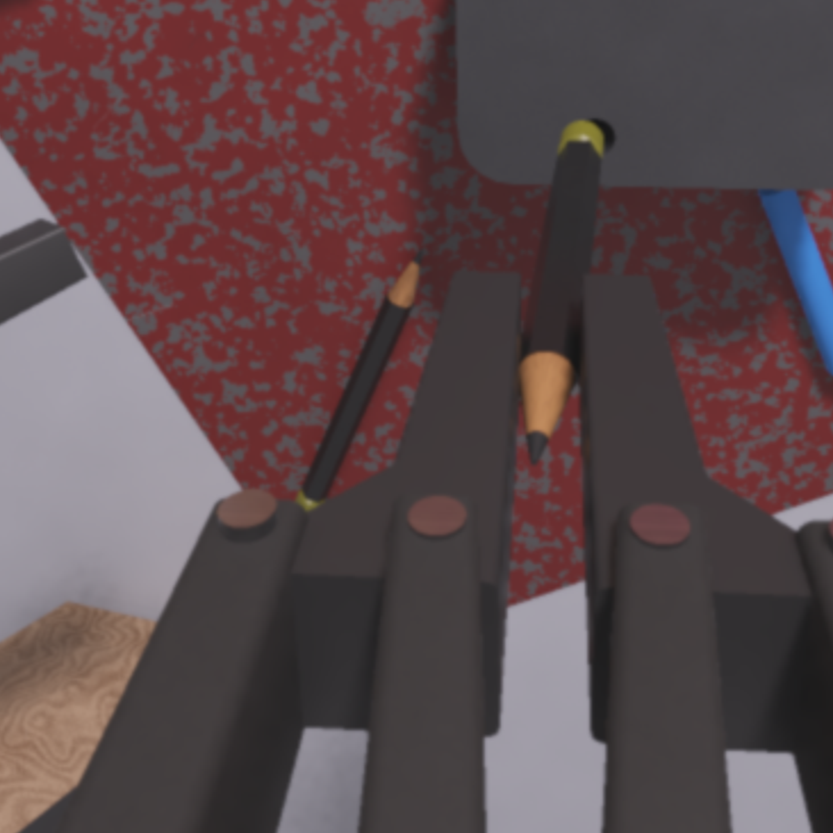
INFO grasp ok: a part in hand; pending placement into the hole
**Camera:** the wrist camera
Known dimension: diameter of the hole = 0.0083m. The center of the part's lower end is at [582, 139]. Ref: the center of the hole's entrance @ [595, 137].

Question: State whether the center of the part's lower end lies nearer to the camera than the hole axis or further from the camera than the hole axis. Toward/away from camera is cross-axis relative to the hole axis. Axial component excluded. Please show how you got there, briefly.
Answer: Leading end at [582, 139], hole at [595, 137]
Gap along the axis ≈ 21.7 mm
Pushed straight in, it lands at [579, 99]
Its miss has a component of 38.8 px nearer to the camera
Scale that way ≈ 4.66 px/mm
Offset = 38.8 / 4.66 = 8.3 mm
Answer: Nearer
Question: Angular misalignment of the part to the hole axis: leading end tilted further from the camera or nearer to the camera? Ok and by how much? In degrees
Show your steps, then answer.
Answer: If it were straight, the part would be seen about 21° from end-on
It's seen about 21° from end-on
Its back end leans 21 - 21 = 0°
Answer: 0 degrees
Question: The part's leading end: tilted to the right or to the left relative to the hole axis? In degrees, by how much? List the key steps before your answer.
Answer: Leading end at [582, 139]
50 mm back along its center line: [562, 268]
If it were straight, that would be at [589, 270]
The difference has a component of 26.3 px to the left
At about 7.27 px/mm, that's 26.3 / 7.27 = 3.6 mm
Its back end leans asin(3.6 / 50) = 4° that way, so its leading end points to the right
Answer: Right, 4 degrees
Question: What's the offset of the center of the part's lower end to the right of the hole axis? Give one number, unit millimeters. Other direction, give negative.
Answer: -2.5
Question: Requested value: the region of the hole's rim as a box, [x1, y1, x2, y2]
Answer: [574, 118, 615, 156]
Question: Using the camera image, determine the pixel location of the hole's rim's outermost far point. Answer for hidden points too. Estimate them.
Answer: [596, 156]
